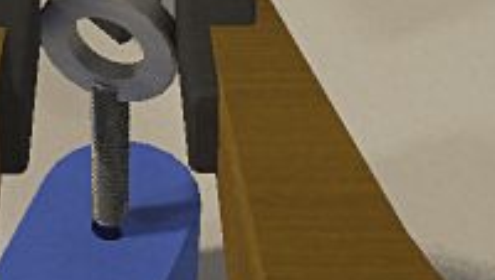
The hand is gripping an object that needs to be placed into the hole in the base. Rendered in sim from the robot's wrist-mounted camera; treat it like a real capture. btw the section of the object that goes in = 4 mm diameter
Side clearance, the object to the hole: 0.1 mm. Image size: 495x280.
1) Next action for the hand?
It's lined up and straight, so guide it straight in.
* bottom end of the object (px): (110, 213)
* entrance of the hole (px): (110, 225)
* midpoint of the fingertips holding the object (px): (107, 4)
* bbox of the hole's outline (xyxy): [91, 210, 129, 240]
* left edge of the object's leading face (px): (92, 213)
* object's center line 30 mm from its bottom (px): (109, 10)
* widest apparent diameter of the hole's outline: 39 px
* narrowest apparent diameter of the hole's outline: 30 px
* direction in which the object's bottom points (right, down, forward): [-0.02, 0.72, 0.70]
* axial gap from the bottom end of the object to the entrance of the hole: 2 mm
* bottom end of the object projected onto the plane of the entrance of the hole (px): (110, 224)
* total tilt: 0 deg
